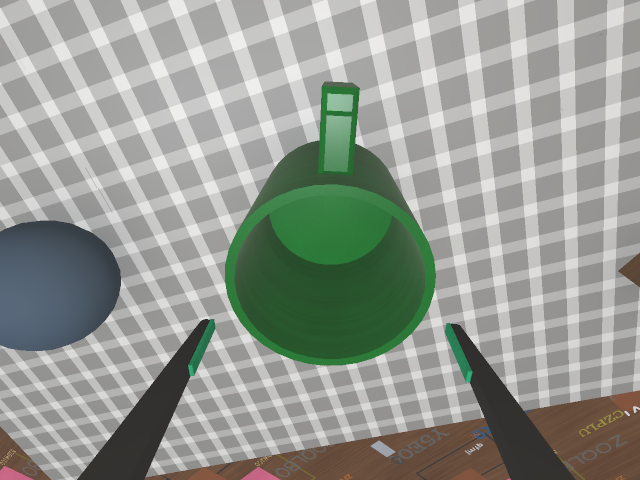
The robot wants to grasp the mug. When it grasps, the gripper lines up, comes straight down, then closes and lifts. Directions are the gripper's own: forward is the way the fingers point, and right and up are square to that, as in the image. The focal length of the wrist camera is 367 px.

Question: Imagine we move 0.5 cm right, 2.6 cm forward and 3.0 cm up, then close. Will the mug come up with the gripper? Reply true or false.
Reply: true

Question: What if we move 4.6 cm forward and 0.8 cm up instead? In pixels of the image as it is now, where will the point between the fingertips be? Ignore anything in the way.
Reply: (330, 249)

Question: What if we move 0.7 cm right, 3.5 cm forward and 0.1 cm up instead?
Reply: (346, 274)
